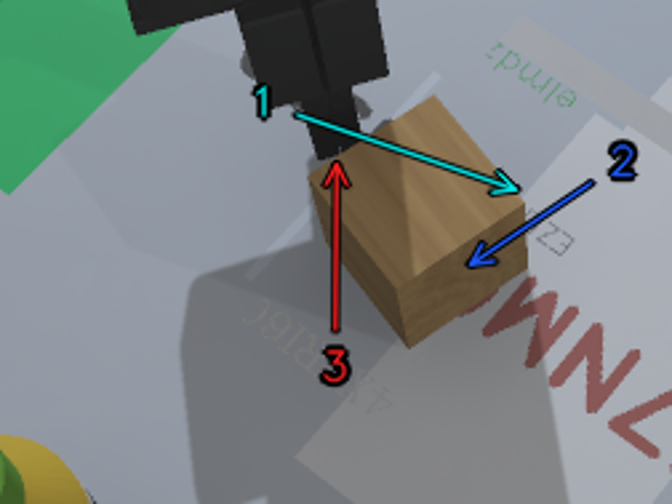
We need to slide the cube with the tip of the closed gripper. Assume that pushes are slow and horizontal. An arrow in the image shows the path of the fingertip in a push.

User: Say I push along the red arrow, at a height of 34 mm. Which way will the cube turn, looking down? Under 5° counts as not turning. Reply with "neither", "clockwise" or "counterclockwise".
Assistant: clockwise

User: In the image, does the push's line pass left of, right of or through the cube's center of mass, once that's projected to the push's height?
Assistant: Left of it

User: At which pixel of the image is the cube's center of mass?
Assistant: (421, 223)

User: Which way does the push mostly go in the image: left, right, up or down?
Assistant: up

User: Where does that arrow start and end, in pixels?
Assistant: From (335, 330) to (336, 164)
